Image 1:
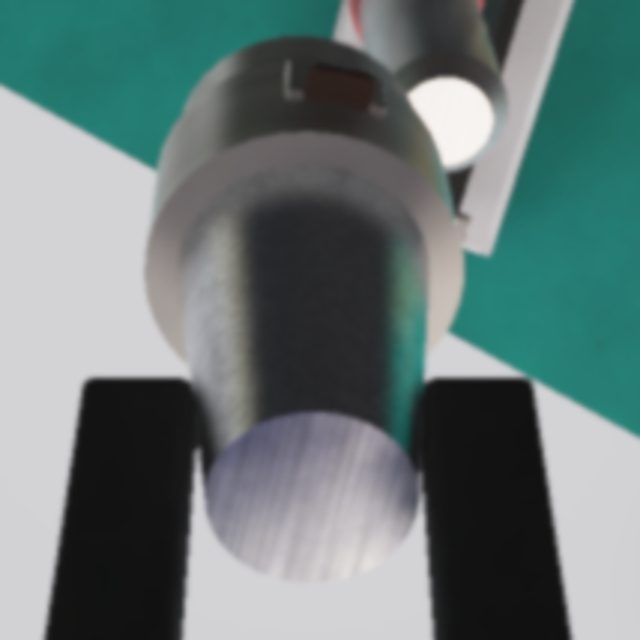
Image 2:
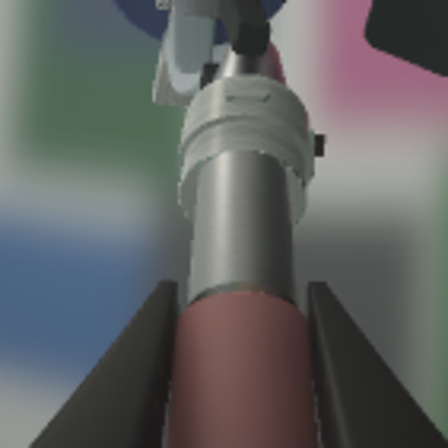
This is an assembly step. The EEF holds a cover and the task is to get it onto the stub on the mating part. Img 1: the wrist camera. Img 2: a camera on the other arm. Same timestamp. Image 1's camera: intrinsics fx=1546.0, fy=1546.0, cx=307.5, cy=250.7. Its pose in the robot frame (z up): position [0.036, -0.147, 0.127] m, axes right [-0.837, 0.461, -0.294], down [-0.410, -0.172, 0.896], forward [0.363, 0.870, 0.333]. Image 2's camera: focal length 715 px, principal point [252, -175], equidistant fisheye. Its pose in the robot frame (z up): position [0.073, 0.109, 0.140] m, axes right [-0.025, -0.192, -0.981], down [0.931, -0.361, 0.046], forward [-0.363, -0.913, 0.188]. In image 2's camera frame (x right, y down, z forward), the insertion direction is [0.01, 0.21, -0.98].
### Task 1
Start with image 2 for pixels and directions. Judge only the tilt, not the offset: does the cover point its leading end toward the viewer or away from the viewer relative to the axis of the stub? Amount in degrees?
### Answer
Toward, 1°
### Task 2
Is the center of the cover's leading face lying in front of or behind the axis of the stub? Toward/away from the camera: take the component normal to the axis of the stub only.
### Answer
Behind
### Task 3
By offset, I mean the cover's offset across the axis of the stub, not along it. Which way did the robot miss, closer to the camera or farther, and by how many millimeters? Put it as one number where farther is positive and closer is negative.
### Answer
+15.2 mm
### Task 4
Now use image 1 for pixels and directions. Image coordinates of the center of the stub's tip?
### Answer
[444, 122]
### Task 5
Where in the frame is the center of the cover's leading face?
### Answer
[299, 149]
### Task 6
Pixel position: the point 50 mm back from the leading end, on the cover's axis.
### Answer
[311, 482]
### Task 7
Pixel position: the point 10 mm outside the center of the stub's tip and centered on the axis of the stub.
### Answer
[455, 170]
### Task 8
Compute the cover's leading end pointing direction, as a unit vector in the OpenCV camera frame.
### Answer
[-0.02, -0.49, 0.87]
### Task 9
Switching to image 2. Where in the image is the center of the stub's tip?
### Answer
[243, 176]
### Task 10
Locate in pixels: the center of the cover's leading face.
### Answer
[242, 200]
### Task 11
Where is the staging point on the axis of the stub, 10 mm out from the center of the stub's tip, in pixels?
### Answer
[243, 138]
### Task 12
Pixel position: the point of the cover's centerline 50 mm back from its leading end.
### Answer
[251, 64]
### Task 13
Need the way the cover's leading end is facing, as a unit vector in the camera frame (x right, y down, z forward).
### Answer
[-0.03, 0.19, -0.98]
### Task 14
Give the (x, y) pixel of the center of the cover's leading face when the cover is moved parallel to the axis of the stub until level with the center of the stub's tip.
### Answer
[242, 243]
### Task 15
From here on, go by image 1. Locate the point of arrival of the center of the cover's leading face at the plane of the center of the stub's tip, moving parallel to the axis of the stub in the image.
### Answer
[296, 96]
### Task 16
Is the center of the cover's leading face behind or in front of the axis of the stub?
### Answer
In front
